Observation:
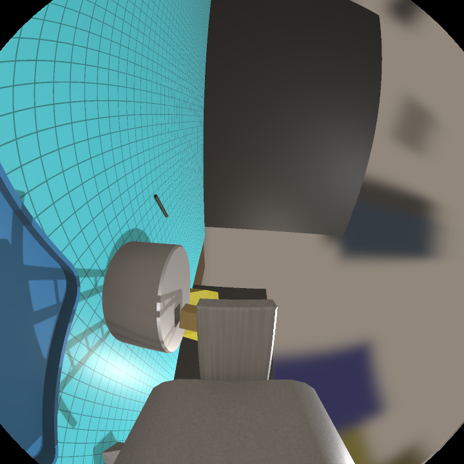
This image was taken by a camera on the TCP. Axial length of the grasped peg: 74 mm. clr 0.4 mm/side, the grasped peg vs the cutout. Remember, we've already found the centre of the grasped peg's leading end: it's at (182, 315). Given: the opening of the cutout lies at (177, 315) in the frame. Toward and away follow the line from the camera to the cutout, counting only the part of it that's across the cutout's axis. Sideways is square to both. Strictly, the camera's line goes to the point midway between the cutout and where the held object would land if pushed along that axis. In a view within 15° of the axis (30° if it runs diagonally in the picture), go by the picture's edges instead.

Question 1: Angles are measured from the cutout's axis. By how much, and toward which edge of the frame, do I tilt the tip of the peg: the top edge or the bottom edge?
5.9° toward the bottom edge
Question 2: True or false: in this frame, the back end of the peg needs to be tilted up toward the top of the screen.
True
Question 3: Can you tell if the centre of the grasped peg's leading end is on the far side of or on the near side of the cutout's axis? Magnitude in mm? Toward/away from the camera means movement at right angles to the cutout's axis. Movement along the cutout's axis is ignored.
Unclear from this view: somewhere between 7.0 mm to the near side and 8.0 mm to the far side. A closer look or another angle would help.
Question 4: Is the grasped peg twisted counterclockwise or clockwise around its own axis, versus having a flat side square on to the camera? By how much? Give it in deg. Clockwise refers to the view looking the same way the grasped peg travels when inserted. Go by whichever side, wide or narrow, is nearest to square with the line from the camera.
Counterclockwise, 26.7 deg
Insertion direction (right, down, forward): [-1.00, -0.06, 0.00]
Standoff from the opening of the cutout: 5.1 mm
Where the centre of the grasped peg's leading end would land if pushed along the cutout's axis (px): (176, 314)
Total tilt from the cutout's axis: 6.6 deg
